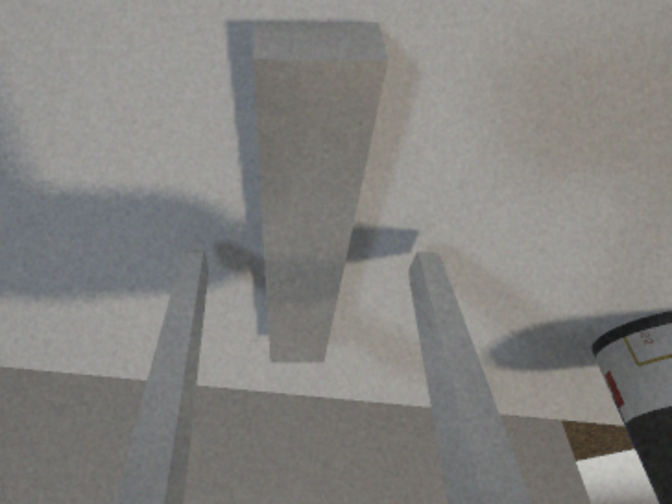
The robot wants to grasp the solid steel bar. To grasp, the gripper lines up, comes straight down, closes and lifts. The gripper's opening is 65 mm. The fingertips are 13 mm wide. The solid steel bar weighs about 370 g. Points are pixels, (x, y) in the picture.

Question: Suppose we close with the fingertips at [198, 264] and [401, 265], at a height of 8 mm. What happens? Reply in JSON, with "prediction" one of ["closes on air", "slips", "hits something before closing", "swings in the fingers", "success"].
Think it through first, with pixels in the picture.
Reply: Way in: clear.
The fingers overlap it by 5 mm from their tips.
Width at the pads: 23 mm
Once gripped, the pads press on it head-on.
Weight: about 370 g
Center of mass: [303, 258], 2 mm horizontally from the middle of where it's gripped
The pads can hold that.
Answer: {"prediction": "success"}
